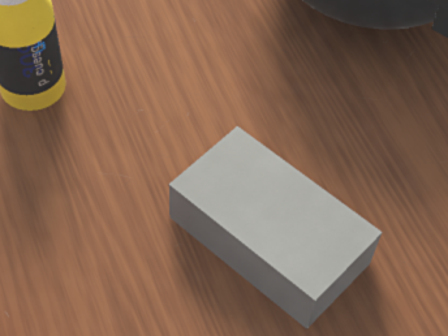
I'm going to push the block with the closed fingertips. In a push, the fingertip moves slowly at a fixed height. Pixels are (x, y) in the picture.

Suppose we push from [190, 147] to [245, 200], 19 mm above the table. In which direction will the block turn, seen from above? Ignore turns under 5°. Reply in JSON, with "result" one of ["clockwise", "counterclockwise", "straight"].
{"result": "straight"}
